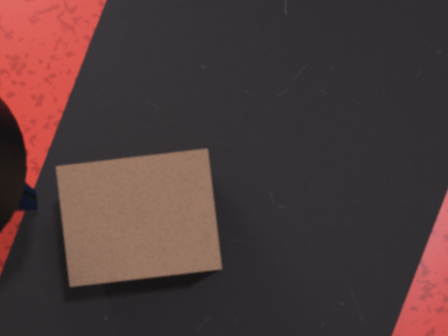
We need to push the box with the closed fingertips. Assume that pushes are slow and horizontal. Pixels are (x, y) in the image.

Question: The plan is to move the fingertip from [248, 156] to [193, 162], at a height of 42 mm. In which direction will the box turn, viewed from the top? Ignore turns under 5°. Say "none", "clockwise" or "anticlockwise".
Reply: anticlockwise

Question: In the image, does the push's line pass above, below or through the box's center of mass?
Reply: Above it

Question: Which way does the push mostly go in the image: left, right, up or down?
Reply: left
